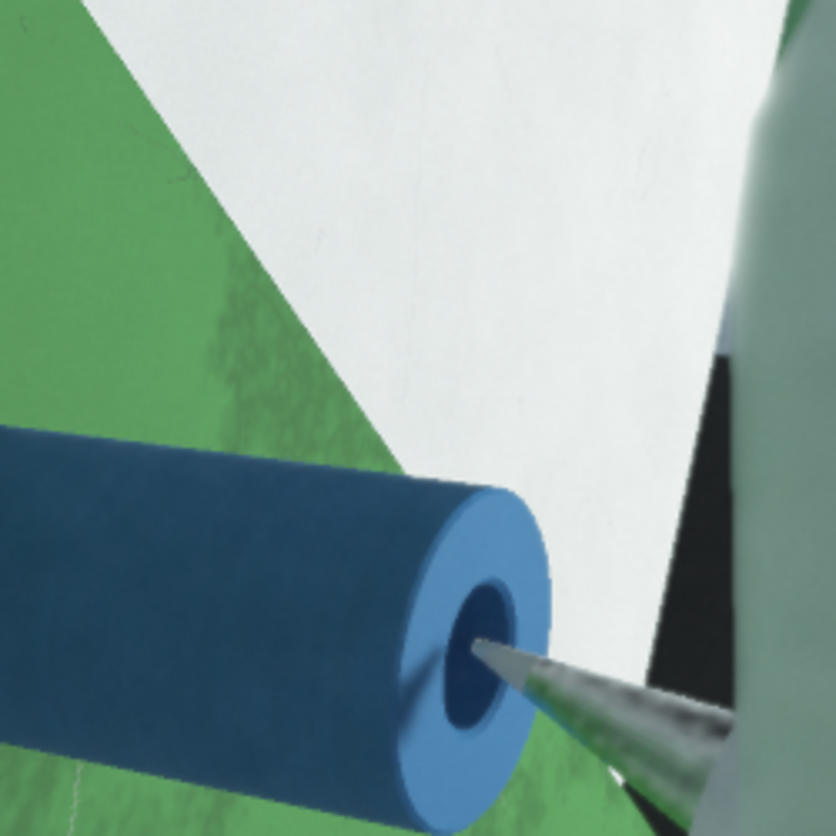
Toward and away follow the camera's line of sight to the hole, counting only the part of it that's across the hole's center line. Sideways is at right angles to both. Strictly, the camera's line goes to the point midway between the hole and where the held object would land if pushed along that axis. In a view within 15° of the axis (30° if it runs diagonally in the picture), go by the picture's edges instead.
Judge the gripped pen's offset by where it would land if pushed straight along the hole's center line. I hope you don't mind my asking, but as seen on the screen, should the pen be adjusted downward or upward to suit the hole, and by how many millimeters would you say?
Downward, 0.8 mm
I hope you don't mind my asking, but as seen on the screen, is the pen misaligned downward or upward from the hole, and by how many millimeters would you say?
Upward, 0.8 mm
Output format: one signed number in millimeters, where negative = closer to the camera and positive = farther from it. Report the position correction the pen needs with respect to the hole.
5.3
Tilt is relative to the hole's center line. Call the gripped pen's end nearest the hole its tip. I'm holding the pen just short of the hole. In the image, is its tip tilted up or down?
Up
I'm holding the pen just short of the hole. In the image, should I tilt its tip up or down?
Down
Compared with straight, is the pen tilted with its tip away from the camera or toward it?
It's tilted with its tip toward the camera.
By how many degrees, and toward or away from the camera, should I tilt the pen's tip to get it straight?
11 degrees, away from the camera.
